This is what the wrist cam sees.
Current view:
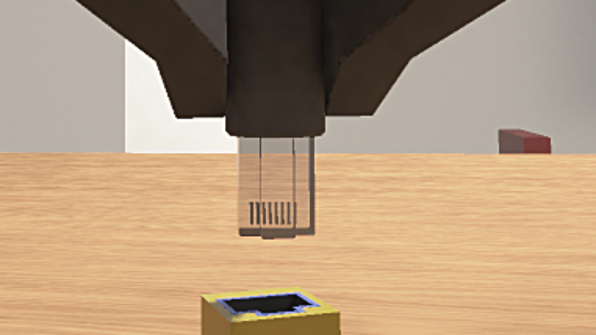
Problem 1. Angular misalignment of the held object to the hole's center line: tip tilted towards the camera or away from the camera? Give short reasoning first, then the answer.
If it were straight, the held object would be seen about 80° from end-on
It's seen about 79° from end-on
Its top leans 80 - 79 = 1° towards the camera, so its tip points away from the camera
So: Away
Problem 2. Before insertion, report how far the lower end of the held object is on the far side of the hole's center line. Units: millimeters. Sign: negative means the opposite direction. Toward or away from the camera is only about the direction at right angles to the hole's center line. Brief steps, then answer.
Tip at [275, 231], hole at [267, 302]
Gap along the axis ≈ 10.8 mm
Pushed straight in, it lands at [276, 303]
Its miss has a component of 0.8 px towards the camera
Scale that way ≈ 1.71 px/mm
Offset = 0.8 / 1.71 = 0.5 mm
So: -0.5
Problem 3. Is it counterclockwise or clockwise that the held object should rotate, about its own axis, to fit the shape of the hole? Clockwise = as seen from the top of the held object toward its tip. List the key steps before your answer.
Across its tip, its midline runs from [237, 232] to [312, 231]
Matched to the hole, that would run from [239, 234] to [309, 229]
So it's rolled about 15° clockwise
So: Counterclockwise
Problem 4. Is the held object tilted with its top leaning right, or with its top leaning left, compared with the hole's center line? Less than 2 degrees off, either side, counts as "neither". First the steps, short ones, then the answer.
Tip at [275, 231]
30 mm back along its center line: [273, 38]
If it were straight, that would be at [271, 38]
The difference has a component of 2.3 px right
At about 6.33 px/mm, that's 2.3 / 6.33 = 0.4 mm
Its top leans asin(0.4 / 30) = 1° that way, so its tip points left
So: neither
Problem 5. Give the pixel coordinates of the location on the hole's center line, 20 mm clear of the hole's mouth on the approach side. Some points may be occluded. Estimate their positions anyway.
[264, 171]
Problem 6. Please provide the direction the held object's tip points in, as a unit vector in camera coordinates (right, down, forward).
[0.00, 1.00, -0.07]
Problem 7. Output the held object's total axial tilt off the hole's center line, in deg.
2 degrees
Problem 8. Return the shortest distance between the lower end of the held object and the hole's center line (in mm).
1.6 mm
